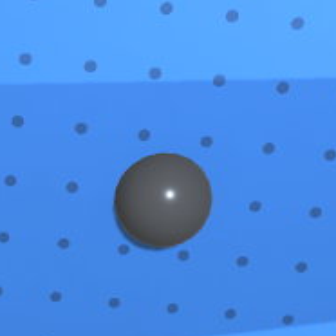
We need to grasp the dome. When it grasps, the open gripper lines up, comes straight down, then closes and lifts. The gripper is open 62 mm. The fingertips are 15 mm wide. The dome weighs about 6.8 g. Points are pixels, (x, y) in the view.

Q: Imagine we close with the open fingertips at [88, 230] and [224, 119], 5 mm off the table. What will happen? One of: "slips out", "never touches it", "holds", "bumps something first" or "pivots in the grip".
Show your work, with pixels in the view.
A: Way in: clear.
The fingers overlap it by 13 mm from their tips.
Width at the pads: 32 mm
Once gripped, the pads press on it about 25° from head-on.
Weight: about 6.8 g
Center of mass: [165, 205], 10 mm horizontally from the middle of where it's gripped
The pads can hold that.
Answer: holds
